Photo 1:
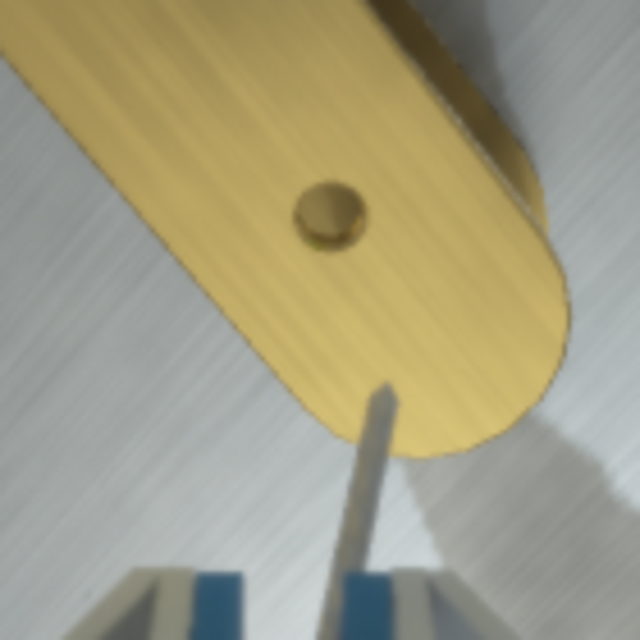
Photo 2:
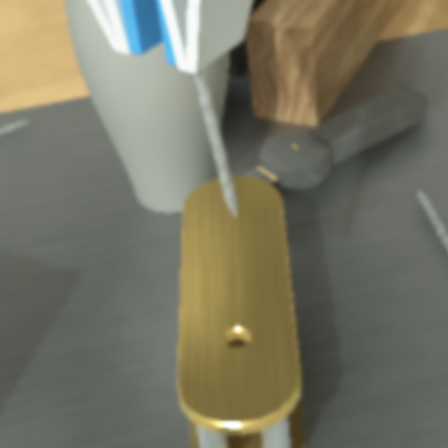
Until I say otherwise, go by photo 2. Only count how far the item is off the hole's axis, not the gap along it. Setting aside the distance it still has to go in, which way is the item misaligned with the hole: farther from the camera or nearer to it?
Nearer
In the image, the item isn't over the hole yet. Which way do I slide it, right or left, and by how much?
Left, 2 mm
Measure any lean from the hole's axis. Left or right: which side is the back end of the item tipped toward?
Left
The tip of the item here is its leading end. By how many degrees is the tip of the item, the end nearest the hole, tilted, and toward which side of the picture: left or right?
7° to the right
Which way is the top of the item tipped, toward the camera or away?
away
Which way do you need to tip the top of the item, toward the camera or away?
toward
